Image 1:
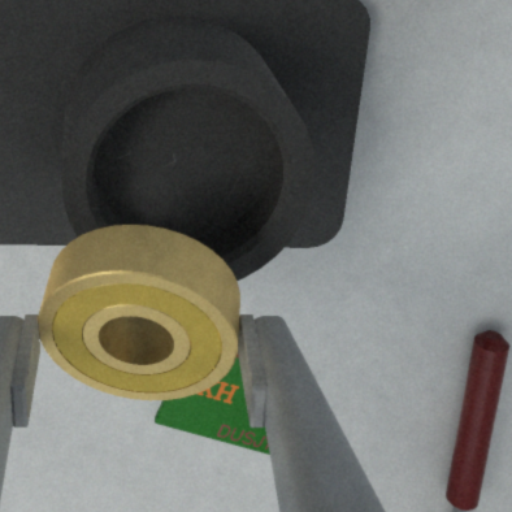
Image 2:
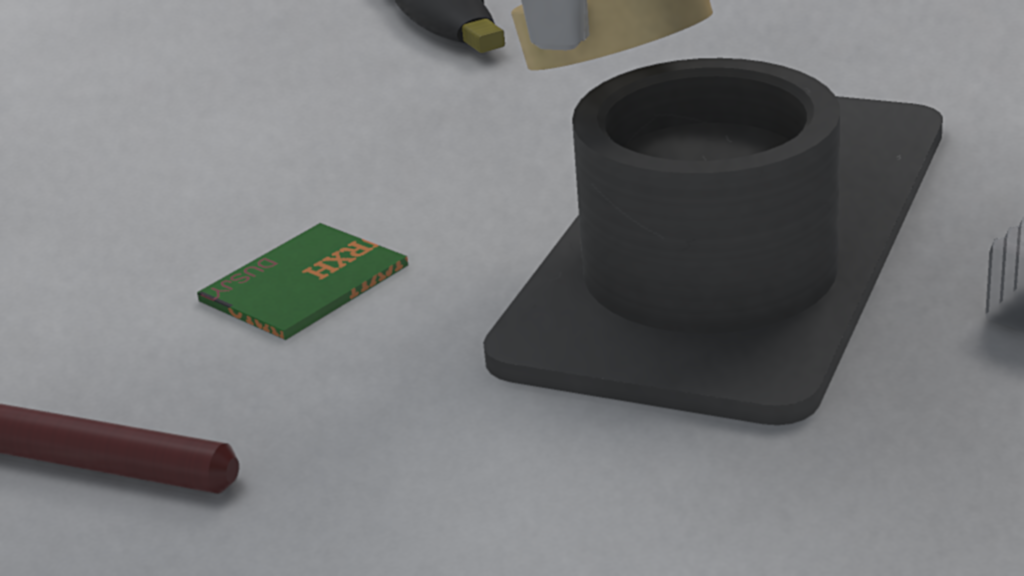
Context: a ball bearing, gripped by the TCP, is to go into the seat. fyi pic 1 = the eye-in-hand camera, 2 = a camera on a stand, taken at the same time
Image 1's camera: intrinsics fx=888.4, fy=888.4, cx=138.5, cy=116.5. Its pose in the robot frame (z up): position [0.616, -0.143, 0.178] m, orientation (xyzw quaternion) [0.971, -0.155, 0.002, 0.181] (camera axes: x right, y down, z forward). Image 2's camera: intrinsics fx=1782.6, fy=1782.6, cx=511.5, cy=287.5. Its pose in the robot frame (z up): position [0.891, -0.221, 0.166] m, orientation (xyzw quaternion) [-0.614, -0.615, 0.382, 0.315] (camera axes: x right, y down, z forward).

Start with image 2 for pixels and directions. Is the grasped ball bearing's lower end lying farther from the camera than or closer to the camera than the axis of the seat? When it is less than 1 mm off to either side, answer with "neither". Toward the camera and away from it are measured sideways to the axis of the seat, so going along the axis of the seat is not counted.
Farther
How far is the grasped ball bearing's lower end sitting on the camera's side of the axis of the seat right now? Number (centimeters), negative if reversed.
-1.33
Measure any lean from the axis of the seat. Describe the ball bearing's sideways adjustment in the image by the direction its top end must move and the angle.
Right, 13°
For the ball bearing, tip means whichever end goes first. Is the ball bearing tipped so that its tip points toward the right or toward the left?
Its tip points toward the right.
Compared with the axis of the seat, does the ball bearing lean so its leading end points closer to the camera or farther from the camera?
Closer
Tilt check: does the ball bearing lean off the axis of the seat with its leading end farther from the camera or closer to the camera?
Closer
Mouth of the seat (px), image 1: (189, 181)
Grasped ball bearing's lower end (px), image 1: (144, 293)
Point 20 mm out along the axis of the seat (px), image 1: (203, 235)
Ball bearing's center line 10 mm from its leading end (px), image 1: (136, 339)
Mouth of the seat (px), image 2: (704, 111)
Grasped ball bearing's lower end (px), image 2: (619, 40)
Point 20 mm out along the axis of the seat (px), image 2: (701, 2)
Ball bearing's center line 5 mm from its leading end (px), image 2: (611, 12)
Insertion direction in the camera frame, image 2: [0.08, 0.86, 0.51]
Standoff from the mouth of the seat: 0.84 cm
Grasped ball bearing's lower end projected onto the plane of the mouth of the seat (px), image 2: (622, 83)
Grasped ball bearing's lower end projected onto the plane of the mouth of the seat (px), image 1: (141, 268)
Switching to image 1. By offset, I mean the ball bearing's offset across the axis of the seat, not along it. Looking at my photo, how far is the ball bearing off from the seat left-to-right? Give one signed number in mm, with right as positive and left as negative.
-11.5 mm
